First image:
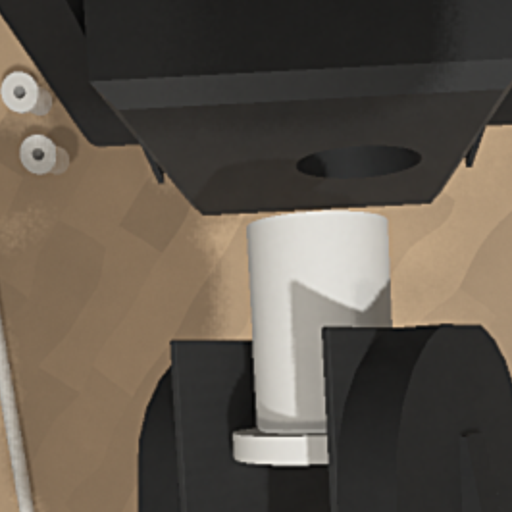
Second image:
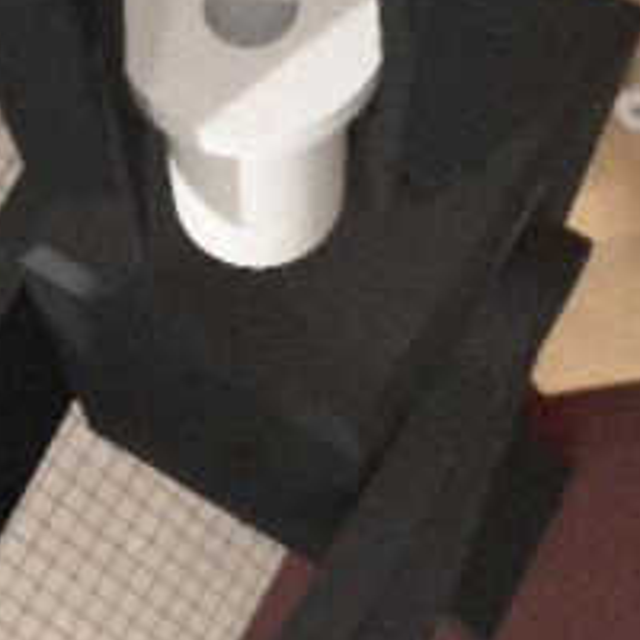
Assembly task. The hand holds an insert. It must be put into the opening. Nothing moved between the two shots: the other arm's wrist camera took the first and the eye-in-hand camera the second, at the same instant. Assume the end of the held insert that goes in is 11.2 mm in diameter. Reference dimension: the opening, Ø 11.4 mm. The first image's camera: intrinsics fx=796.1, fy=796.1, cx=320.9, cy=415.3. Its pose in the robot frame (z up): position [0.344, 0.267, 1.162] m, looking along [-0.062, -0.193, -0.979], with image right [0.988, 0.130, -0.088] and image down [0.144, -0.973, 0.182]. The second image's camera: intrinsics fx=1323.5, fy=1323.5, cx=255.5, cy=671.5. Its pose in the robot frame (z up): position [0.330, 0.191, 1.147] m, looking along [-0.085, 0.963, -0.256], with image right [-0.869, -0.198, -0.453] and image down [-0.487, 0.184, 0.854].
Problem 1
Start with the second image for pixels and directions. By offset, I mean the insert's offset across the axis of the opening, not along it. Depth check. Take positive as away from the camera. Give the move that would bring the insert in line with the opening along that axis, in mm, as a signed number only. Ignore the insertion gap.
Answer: +10.0
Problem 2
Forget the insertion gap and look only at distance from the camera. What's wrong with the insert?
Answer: Too close to the camera.
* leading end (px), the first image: (316, 225)
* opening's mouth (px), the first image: (358, 163)
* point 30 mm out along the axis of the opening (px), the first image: (374, 493)
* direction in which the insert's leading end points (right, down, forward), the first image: [-0.05, -1.00, -0.06]
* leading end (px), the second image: (259, 187)
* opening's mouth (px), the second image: (282, 110)
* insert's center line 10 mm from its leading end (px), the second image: (254, 96)
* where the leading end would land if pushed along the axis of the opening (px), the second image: (261, 239)
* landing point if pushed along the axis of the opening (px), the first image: (312, 135)
